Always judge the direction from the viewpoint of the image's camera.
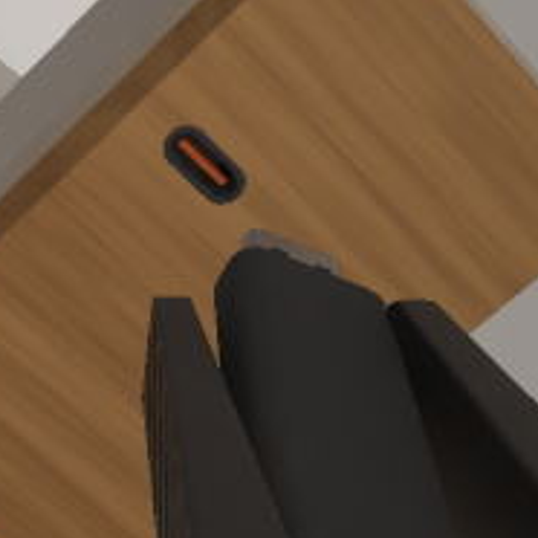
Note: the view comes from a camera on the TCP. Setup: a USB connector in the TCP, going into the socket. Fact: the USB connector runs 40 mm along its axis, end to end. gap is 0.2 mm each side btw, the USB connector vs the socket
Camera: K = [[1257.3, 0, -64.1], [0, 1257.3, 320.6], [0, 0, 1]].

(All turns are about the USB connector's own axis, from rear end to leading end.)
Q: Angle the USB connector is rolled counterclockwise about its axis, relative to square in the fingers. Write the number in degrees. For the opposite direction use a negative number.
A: -19
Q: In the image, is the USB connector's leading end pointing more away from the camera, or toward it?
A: away
